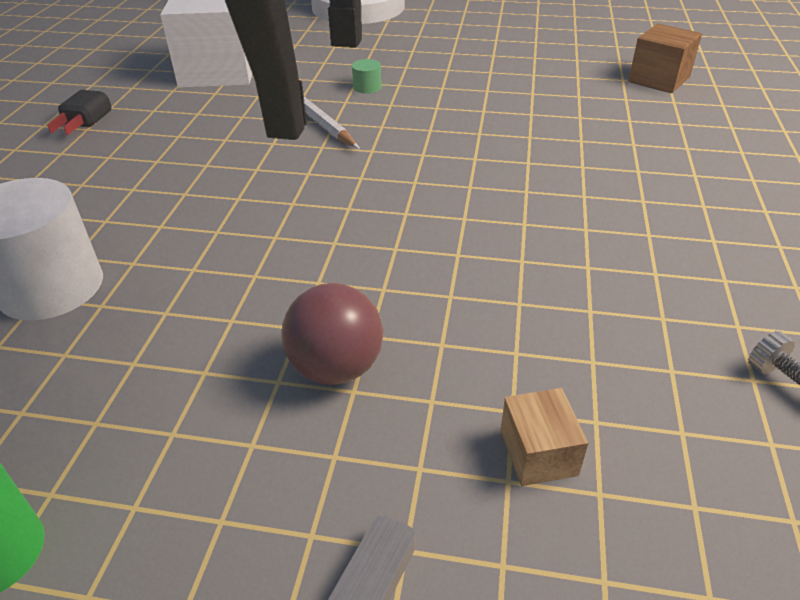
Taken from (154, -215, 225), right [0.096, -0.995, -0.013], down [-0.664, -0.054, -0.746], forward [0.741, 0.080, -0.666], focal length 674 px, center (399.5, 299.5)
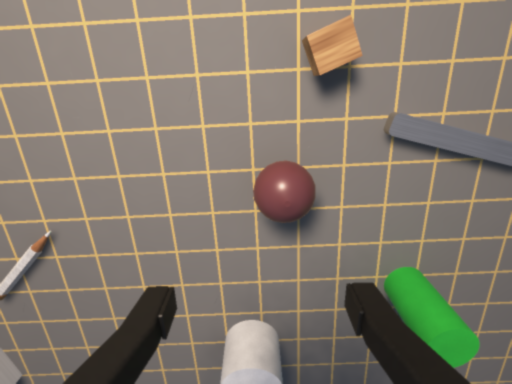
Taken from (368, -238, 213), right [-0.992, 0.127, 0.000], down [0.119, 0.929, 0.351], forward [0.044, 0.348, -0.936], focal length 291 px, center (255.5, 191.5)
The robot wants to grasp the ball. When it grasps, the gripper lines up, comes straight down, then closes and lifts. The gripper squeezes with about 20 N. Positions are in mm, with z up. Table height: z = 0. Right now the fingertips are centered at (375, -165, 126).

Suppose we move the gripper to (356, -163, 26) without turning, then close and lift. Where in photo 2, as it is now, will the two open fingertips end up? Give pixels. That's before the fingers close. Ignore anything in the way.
(241, 195) and (331, 194)

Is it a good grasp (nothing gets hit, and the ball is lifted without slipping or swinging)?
Yes

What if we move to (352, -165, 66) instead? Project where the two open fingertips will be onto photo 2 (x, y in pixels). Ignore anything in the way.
(244, 218) and (356, 216)

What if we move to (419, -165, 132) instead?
(51, 320) and (225, 317)

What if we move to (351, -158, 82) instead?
(248, 243) and (368, 241)

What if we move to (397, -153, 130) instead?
(124, 335) and (290, 332)
